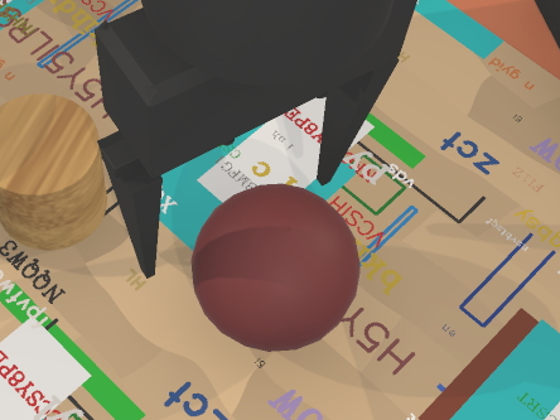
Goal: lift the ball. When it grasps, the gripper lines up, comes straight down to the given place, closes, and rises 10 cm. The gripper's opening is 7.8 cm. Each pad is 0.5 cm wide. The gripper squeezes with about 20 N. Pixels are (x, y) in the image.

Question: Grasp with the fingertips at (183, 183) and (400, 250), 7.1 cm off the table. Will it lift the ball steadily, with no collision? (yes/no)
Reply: no
